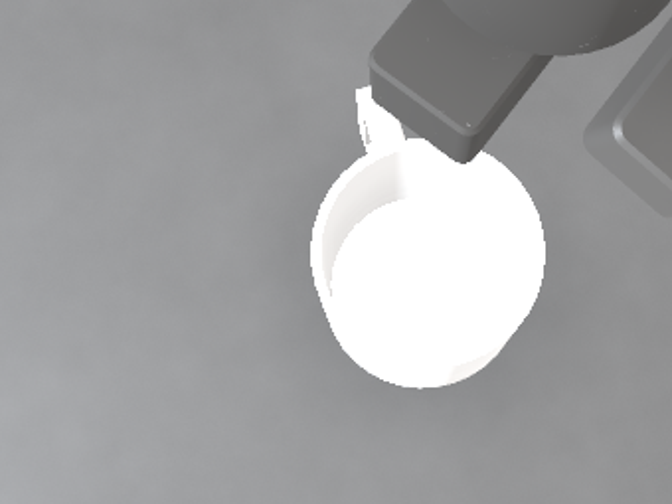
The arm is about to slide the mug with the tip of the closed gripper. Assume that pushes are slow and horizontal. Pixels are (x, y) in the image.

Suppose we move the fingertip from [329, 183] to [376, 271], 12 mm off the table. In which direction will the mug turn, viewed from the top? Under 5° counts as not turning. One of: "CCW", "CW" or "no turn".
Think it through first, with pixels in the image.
In the image, it goes mostly down.
The center of mass is at [420, 260]. Projected to the push's height, it's at [418, 270].
The push's line passes left of the center of mass.
Pushing down, left of the center of mass, turns it counterclockwise.
Answer: CCW
